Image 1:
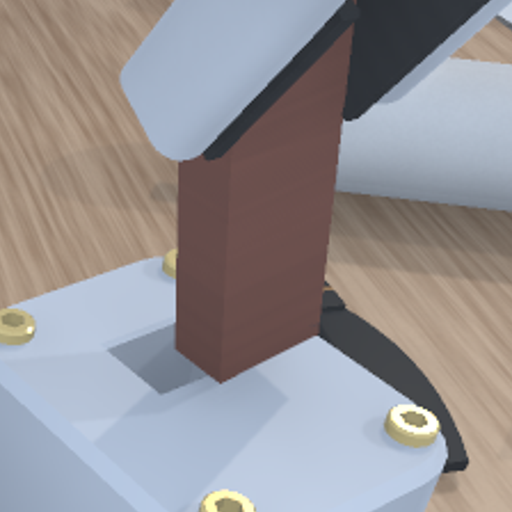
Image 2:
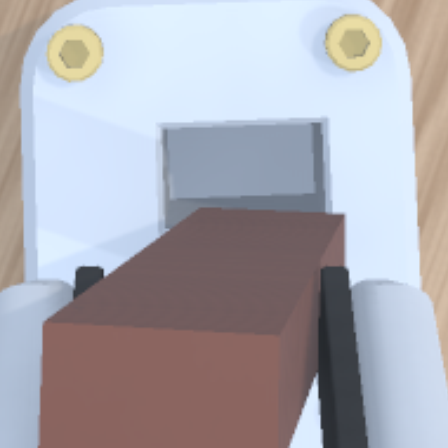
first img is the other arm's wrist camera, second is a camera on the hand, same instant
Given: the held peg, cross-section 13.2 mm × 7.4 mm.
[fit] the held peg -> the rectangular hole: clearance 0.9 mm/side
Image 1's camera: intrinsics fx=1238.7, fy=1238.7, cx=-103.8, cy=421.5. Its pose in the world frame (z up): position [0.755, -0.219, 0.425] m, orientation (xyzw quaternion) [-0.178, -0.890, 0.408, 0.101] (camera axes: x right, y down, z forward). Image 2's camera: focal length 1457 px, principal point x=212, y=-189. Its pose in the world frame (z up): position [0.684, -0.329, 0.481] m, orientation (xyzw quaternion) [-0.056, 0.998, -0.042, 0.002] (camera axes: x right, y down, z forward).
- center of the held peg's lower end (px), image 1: x=246, y=341
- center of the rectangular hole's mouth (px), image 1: x=185, y=347
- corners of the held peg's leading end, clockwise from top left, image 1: x=174, y=349, x=270, y=302, x=318, y=334, x=220, y=384
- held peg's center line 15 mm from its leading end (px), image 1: x=254, y=223
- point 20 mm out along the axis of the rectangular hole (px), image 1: x=221, y=189
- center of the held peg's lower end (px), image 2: x=271, y=252
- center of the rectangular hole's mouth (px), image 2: x=243, y=176
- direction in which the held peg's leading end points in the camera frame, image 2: [0.16, 0.15, 0.98]
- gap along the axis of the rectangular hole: 4 mm
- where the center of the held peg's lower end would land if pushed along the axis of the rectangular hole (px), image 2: x=269, y=243
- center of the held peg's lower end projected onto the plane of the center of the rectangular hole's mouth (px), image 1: x=238, y=370
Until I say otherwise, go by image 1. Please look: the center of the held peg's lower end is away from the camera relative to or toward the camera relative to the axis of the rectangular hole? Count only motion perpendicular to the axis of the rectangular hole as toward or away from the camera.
toward
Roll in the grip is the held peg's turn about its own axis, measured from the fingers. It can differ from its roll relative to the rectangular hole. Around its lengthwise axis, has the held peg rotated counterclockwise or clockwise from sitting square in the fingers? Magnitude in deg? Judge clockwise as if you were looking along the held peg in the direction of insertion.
1° clockwise
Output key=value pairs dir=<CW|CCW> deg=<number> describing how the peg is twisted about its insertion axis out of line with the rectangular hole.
dir=CW deg=3
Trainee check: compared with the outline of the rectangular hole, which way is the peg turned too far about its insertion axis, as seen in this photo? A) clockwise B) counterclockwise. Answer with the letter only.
A
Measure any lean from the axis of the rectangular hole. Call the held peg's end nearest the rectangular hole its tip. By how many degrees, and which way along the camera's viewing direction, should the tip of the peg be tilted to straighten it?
4° toward the camera
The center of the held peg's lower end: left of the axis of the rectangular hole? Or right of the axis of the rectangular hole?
right
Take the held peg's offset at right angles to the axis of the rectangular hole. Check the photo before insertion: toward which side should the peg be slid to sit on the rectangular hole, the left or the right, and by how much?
The left, 6 mm
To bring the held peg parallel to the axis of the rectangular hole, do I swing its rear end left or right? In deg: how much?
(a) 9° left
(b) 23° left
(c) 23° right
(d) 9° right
d
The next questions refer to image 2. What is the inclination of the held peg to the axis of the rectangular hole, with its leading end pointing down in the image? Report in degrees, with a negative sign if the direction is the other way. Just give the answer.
4
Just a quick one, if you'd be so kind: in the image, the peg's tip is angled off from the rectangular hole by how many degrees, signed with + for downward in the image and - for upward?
+4°
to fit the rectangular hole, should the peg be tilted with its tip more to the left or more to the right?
left
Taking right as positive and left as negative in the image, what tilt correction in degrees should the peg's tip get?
-9°
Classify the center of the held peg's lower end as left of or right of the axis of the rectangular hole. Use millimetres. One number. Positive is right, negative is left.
2
